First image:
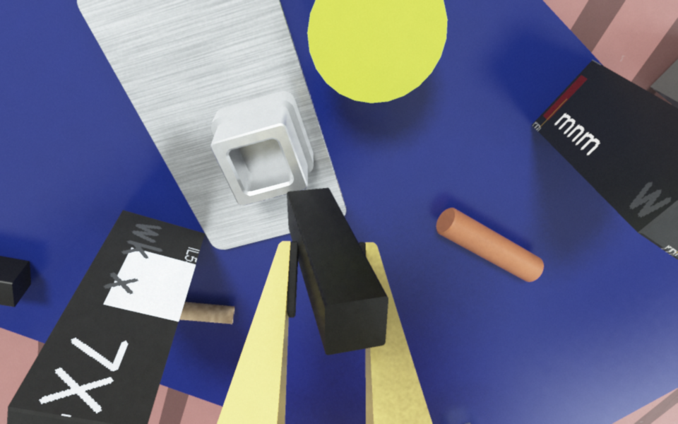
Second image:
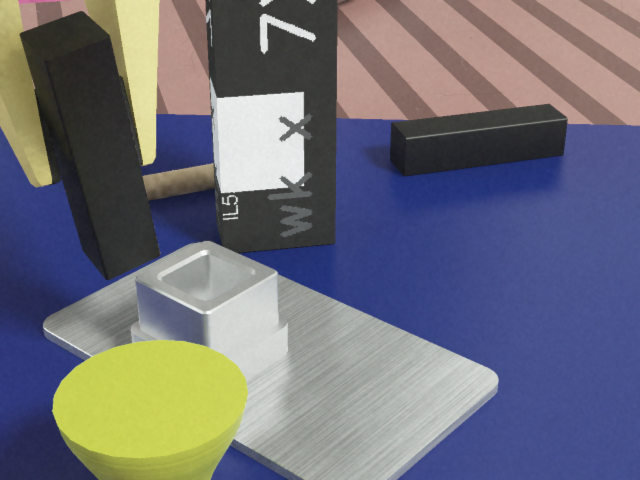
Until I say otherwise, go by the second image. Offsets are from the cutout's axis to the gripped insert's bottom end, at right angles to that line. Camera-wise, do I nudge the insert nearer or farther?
nearer

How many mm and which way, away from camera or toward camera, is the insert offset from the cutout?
6 mm away from the camera.

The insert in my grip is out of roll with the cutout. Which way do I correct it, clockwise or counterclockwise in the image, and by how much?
Counterclockwise, by 17°.

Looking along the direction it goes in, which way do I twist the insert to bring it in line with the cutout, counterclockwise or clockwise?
Twist it 17° counterclockwise.

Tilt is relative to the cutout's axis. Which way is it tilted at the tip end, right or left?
right

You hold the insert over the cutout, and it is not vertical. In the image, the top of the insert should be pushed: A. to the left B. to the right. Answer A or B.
B

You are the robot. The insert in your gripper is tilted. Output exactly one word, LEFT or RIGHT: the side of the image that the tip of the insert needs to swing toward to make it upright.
LEFT

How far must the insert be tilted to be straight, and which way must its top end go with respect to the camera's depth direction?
11 degrees, top end away from the camera

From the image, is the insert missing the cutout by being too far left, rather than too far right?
Yes

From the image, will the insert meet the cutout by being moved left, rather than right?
No

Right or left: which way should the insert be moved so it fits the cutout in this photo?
right
